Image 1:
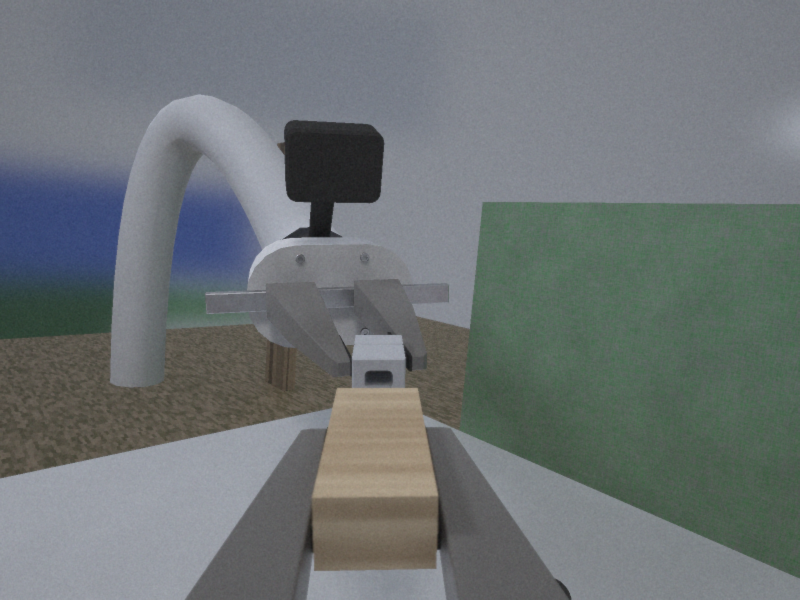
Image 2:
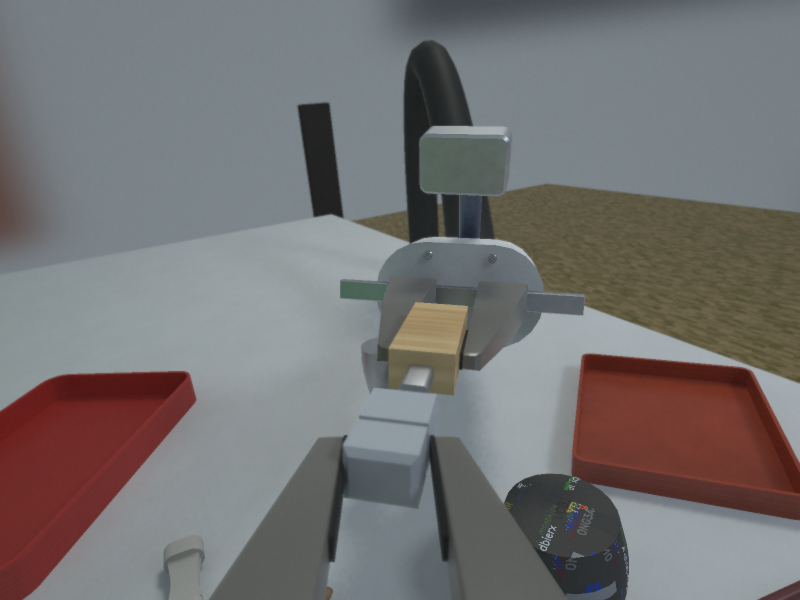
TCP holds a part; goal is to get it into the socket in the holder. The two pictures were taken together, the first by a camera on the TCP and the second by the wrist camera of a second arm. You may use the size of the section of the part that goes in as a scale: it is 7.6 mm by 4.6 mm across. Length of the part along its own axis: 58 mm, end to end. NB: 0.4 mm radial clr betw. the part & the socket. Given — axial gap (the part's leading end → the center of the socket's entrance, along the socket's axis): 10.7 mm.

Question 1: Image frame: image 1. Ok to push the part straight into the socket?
Yes. It's lined up and straight, so slide it straight in.
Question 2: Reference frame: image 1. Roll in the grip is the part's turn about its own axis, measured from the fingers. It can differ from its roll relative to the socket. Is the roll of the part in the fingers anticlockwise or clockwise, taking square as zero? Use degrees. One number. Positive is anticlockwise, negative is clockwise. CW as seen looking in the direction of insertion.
0
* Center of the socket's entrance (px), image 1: (378, 379)
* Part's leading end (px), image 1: (377, 393)
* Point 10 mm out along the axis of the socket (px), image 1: (378, 392)
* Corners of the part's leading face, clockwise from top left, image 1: (363, 385), (391, 384), (391, 400), (363, 401)
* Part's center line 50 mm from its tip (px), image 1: (375, 503)
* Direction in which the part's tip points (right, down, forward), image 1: [-0.04, -0.20, 0.98]
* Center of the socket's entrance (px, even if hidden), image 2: (404, 412)
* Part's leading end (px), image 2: (413, 392)
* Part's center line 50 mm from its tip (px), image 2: (438, 327)
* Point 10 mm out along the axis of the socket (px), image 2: (411, 394)
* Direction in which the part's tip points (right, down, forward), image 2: [-0.20, 0.29, -0.93]
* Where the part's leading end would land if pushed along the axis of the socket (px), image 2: (405, 412)
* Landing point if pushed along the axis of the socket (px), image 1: (377, 378)
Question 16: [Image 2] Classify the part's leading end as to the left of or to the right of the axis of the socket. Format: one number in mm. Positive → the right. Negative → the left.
0.2
